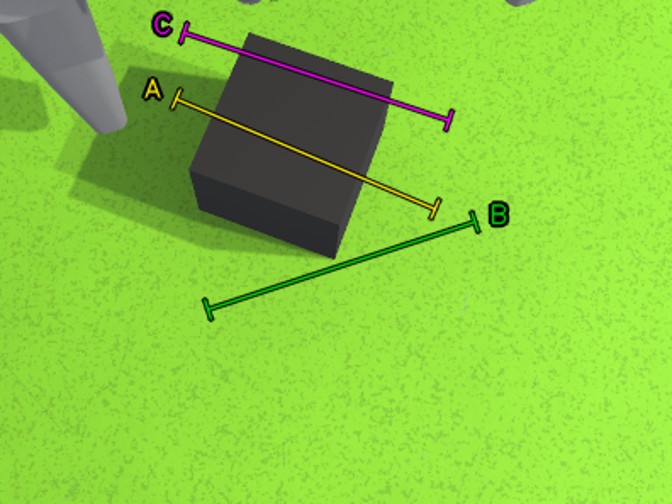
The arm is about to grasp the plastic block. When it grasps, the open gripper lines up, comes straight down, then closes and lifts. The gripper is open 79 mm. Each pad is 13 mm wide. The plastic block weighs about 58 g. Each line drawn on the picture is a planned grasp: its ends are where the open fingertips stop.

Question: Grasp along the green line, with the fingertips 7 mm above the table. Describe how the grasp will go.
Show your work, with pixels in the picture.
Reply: Open fingertips: (207, 309) and (474, 221)
Way in: clear.
The fingers overlap it by 29 mm from their tips.
They only catch its edge, so the first finger pushes it aside.
Answer: A finger catches its edge, and pushes it aside.
